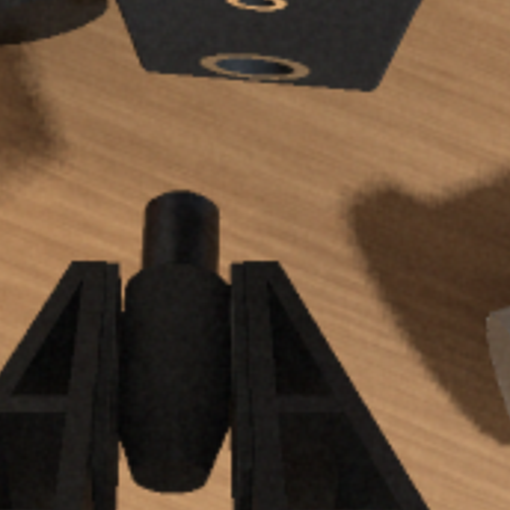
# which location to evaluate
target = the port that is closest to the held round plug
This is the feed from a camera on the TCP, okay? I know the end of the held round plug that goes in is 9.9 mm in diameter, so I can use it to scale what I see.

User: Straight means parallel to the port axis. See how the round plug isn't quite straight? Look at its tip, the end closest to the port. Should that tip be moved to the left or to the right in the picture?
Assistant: Right
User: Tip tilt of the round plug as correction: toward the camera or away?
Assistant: As correction, the tip should be tilted 32° toward the camera.
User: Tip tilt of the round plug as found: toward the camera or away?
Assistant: As found, the tip is tilted 32° away from the camera.
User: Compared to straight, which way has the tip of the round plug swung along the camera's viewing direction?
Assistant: Away from the camera
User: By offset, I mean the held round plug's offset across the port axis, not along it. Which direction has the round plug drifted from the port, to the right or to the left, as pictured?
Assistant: It has drifted to the left.
